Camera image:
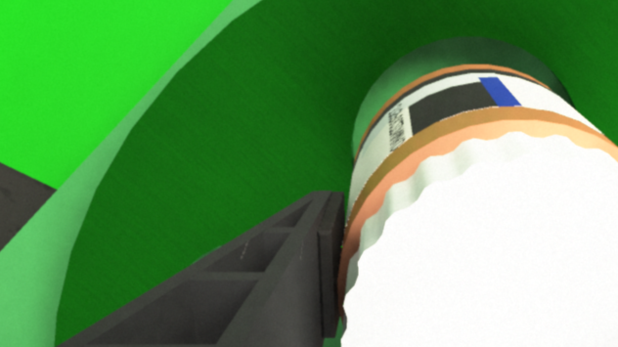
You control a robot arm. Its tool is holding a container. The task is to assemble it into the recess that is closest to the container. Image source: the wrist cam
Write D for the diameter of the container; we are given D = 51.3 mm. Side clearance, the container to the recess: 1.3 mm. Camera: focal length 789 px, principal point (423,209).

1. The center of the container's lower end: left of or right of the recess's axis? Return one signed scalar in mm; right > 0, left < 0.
-1
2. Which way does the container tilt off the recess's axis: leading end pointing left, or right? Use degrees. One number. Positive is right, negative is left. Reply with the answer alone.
-1
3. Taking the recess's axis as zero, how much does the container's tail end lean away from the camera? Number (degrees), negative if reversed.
1
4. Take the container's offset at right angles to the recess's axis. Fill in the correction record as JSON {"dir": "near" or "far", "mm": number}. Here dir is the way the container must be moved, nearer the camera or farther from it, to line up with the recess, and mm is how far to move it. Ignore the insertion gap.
{"dir": "near", "mm": 2}
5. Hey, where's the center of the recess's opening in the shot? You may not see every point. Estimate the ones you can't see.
(467,154)
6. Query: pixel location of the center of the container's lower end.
(472,182)
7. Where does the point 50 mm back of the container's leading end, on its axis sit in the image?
(506,274)
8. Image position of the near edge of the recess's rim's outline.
(434,41)
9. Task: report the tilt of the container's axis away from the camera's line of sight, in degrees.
18°
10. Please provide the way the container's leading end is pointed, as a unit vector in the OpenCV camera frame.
[-0.05, -0.32, 0.95]
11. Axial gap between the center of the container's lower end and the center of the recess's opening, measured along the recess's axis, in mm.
Can't tell exactly when looking along the axis: probably 8 to 27 mm. A look from the side would settle it.
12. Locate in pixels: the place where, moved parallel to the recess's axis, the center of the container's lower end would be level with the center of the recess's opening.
(467,164)
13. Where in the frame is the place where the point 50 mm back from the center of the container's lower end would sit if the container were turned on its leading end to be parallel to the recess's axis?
(497,273)
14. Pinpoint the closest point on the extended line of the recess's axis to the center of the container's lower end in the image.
(472,171)
